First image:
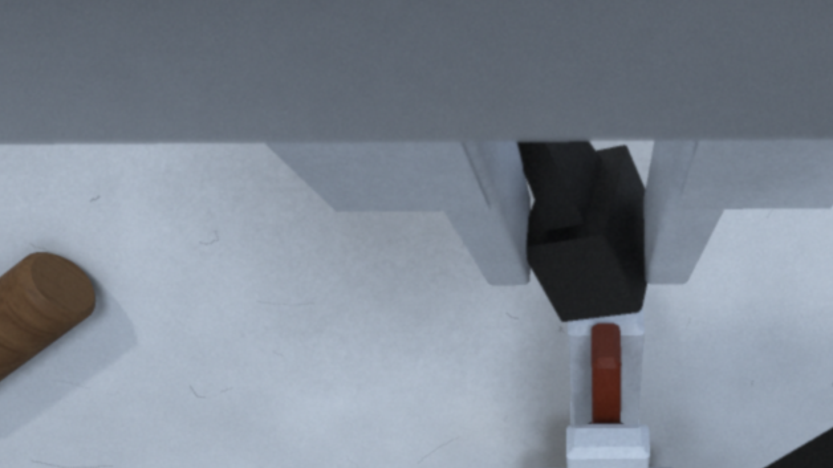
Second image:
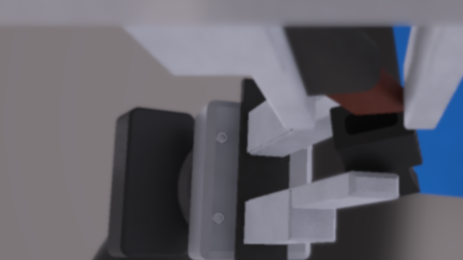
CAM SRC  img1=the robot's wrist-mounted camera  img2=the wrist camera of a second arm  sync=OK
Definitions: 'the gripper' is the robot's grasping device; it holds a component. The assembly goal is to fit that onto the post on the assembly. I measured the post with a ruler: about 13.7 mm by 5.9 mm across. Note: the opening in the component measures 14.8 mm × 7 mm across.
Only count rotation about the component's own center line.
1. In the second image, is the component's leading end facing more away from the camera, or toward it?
Toward

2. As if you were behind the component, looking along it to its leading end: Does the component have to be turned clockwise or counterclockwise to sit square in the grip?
Counterclockwise
